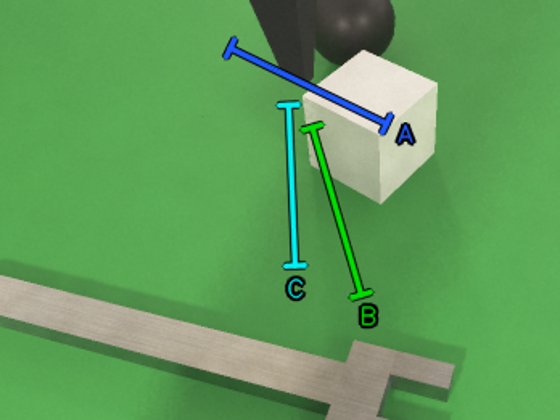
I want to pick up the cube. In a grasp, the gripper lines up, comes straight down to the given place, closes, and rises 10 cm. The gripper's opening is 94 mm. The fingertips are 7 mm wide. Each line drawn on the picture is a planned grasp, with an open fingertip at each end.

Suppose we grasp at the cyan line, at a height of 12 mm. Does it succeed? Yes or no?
No
